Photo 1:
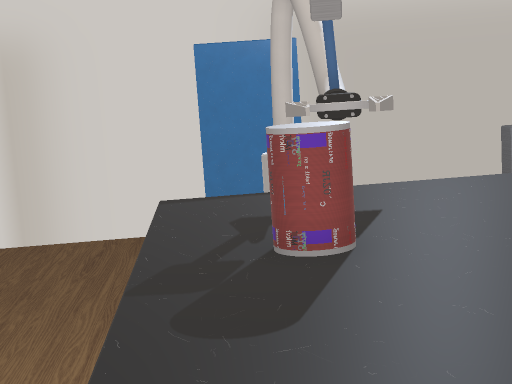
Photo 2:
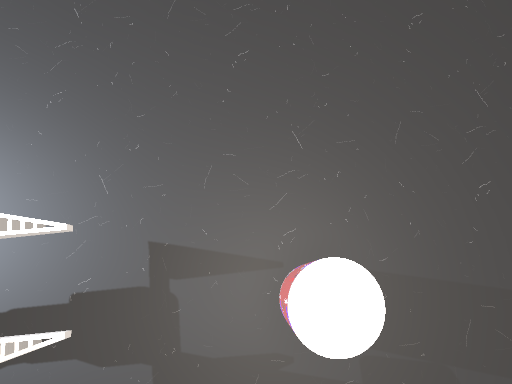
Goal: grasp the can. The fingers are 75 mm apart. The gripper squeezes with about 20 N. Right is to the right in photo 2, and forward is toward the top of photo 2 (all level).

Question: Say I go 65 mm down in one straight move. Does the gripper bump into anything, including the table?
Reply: No
